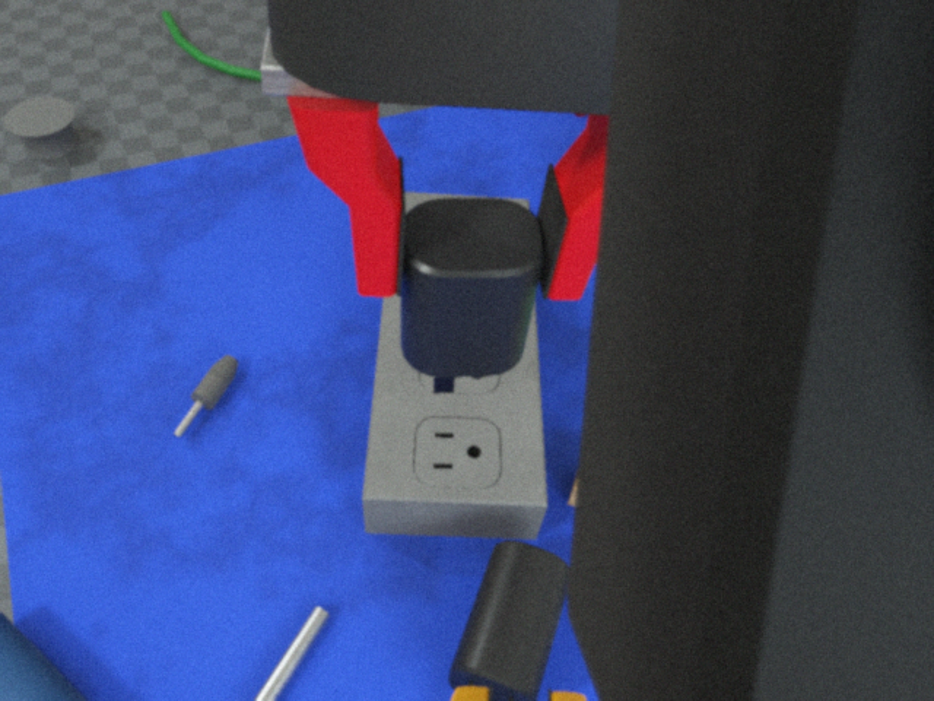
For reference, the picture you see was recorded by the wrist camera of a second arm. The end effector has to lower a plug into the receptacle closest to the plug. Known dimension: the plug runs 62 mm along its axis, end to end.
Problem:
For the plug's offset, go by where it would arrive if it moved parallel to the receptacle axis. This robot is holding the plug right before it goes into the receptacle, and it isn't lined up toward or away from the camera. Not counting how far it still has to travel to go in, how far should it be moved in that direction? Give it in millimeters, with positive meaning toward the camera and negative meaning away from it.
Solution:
+1.8 mm
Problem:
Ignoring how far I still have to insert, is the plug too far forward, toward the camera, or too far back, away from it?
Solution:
It's too far back.
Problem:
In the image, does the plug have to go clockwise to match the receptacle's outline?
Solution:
Yes.
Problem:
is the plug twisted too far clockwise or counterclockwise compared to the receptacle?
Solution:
counterclockwise
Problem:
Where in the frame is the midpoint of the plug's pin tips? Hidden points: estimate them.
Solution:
(458, 374)
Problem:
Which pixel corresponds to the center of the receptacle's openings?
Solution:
(457, 451)
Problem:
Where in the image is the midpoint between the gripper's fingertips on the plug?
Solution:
(468, 268)
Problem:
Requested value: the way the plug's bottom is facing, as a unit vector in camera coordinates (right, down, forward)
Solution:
[-0.07, 0.60, 0.80]
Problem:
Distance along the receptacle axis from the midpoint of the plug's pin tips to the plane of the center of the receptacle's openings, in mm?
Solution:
44.9 mm
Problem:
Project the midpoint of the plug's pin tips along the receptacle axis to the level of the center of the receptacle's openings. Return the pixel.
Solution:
(450, 446)
